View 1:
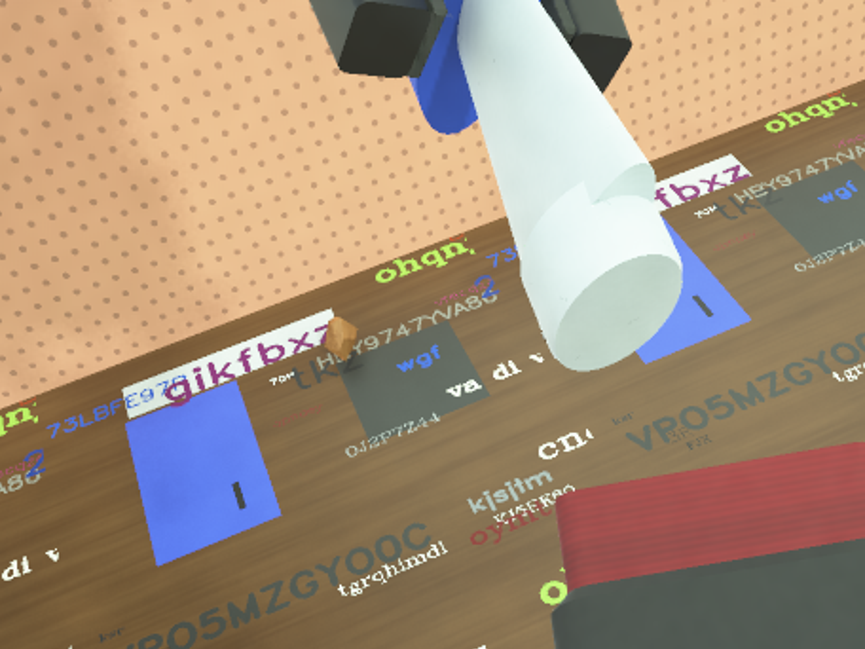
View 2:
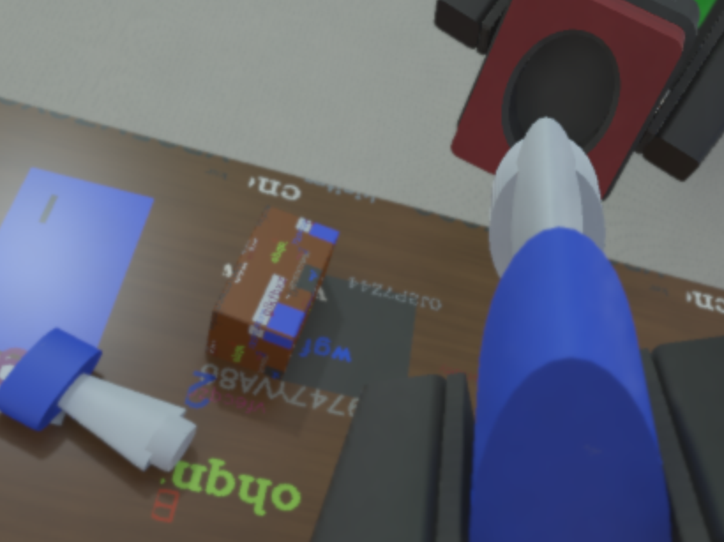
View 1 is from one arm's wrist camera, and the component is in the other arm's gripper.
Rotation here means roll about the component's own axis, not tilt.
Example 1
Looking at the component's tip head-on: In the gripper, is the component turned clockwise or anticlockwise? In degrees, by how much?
7° anticlockwise
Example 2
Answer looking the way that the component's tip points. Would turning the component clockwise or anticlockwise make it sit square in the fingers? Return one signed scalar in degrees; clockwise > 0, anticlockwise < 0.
-7
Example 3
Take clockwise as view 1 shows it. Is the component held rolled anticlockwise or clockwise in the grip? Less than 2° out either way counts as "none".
anticlockwise
